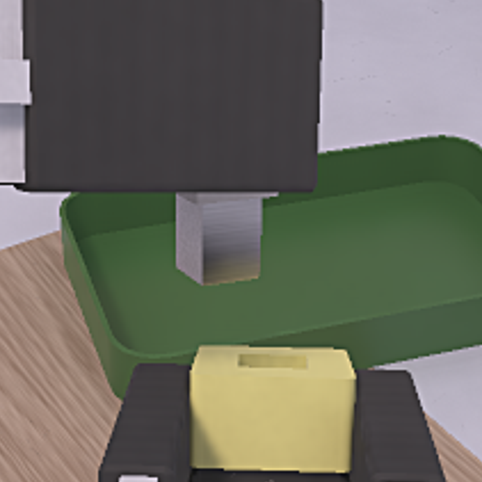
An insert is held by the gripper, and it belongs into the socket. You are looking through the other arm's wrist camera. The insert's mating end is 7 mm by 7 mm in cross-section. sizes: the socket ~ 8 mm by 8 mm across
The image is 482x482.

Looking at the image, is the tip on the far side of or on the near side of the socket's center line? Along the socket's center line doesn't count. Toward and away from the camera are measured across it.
Near side
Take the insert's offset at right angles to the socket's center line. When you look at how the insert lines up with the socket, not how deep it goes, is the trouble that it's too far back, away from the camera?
No
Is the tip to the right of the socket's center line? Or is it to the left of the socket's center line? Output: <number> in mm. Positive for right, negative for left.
-6.6
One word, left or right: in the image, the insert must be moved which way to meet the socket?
right
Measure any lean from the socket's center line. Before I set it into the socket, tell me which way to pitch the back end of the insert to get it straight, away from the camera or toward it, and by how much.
Away from the camera by 12°
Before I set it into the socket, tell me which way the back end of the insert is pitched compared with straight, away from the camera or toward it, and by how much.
Toward the camera by 12°
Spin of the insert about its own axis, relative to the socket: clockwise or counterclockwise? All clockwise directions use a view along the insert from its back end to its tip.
Counterclockwise
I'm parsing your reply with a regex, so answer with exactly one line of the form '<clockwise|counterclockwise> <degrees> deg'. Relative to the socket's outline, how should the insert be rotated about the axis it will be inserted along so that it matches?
clockwise 28 deg
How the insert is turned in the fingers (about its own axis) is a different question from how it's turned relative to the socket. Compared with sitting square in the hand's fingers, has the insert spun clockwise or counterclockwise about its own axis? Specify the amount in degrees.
Clockwise, 1 degree
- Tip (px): [217, 273]
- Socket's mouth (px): [272, 361]
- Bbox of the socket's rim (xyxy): [237, 353, 308, 368]
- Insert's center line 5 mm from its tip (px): [217, 229]
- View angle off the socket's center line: 79 degrees
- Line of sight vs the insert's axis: 72 degrees
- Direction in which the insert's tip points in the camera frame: [-0.02, 0.92, 0.40]
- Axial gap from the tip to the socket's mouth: 10.4 mm
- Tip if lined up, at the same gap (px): [275, 271]
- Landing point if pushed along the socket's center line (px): [215, 364]
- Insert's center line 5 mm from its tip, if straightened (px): [218, 228]
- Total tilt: 12 degrees
